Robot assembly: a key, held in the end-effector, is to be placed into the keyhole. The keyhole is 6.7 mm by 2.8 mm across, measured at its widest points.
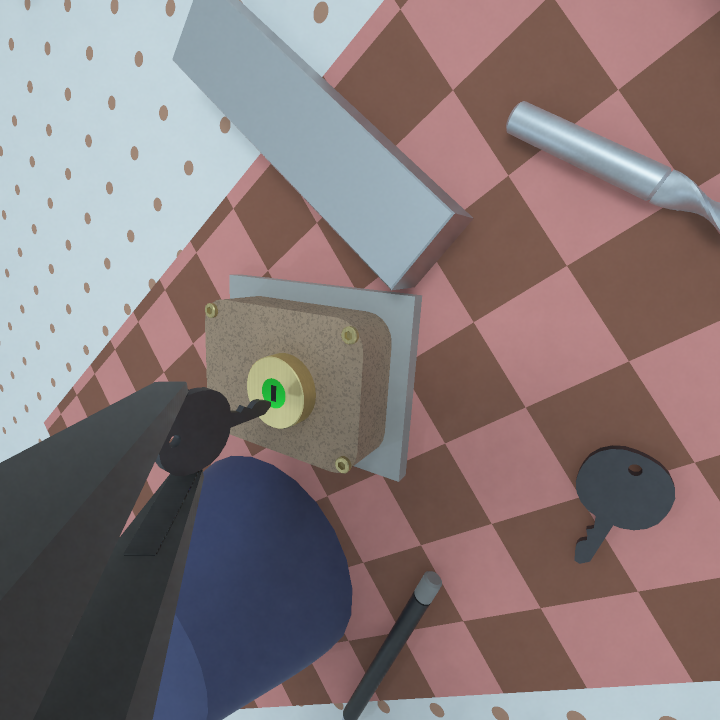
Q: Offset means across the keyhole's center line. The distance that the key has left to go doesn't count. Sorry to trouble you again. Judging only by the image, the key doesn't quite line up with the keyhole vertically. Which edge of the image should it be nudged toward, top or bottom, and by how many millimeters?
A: Top, 2.9 mm
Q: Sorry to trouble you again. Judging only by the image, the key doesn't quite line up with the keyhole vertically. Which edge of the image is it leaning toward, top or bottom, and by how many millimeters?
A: Bottom, 2.9 mm
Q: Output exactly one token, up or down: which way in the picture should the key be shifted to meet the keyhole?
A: up
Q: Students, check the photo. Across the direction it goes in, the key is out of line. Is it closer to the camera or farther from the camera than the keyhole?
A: Closer
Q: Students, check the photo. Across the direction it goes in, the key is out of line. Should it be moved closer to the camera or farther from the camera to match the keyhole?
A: Farther
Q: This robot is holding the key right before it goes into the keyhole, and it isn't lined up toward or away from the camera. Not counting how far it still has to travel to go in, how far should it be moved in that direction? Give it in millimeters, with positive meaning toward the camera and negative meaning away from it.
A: -1.4 mm
